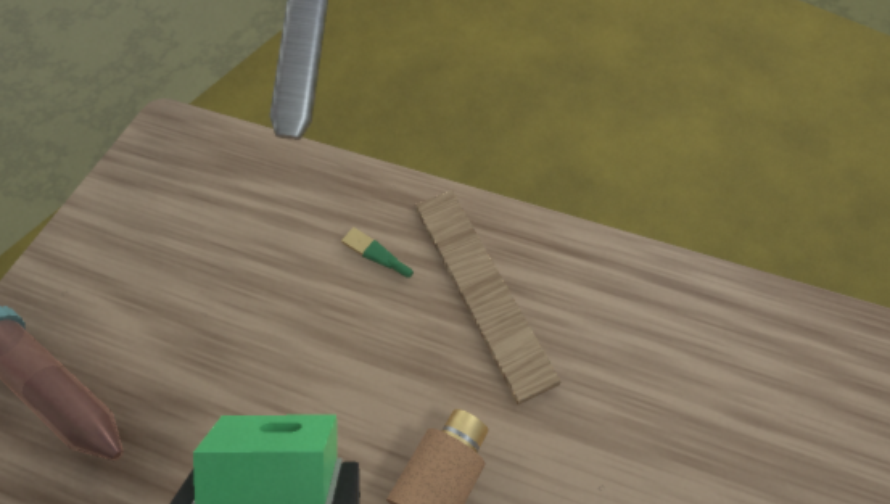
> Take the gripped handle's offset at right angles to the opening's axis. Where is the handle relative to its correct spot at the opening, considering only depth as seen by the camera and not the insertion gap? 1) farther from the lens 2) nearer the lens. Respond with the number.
2
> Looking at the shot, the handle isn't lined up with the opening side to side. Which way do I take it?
Left
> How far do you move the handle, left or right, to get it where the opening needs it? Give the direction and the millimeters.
3.1 mm left
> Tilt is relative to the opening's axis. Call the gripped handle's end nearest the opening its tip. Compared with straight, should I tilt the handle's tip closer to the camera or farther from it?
Farther from the camera.
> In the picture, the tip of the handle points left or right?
left
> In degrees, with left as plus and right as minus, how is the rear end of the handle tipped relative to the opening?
-9°
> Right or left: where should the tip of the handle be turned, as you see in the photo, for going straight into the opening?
right
